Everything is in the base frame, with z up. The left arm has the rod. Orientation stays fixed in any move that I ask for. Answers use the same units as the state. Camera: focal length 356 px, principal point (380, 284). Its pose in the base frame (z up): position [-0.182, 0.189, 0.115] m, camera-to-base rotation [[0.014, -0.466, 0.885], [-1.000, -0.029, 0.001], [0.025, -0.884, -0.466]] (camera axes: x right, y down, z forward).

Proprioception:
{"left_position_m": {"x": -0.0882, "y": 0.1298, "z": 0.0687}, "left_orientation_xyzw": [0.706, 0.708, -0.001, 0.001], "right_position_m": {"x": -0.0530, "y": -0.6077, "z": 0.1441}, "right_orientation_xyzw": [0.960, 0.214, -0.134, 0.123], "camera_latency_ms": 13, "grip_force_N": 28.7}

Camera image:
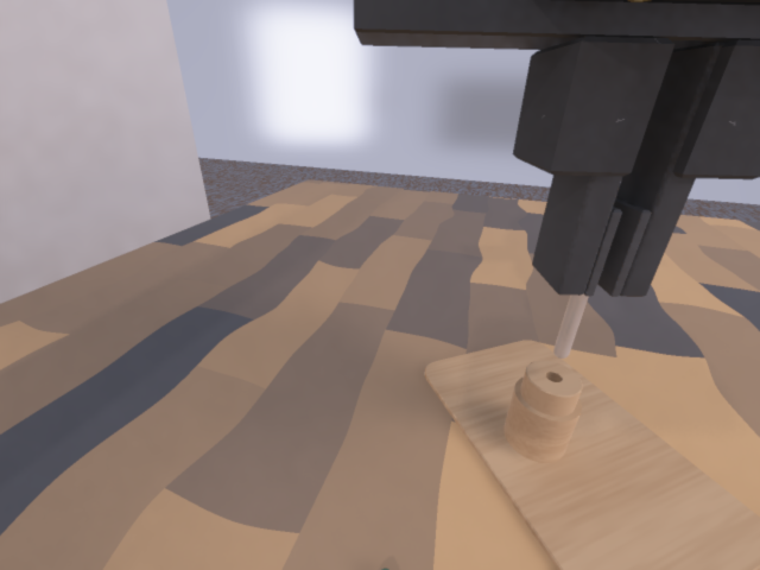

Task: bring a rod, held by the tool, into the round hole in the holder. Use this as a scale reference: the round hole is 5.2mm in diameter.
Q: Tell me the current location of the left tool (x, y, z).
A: {"x": -0.0882, "y": 0.1298, "z": 0.0687}
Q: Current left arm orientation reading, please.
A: [0.706, 0.708, -0.001, 0.001]
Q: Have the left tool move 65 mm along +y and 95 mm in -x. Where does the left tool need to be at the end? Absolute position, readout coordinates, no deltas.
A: {"x": -0.1832, "y": 0.1948, "z": 0.0687}
